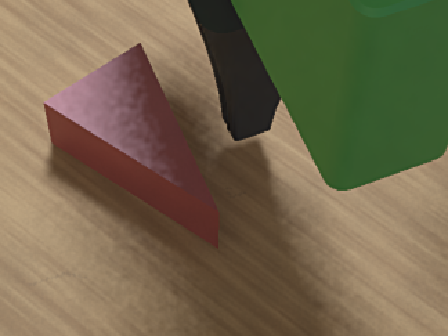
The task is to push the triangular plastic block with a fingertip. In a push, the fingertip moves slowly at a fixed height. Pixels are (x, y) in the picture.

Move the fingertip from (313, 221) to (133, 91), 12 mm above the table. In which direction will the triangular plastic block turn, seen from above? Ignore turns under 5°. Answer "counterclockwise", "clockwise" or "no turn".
counterclockwise

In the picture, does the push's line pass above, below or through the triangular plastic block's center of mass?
Above it
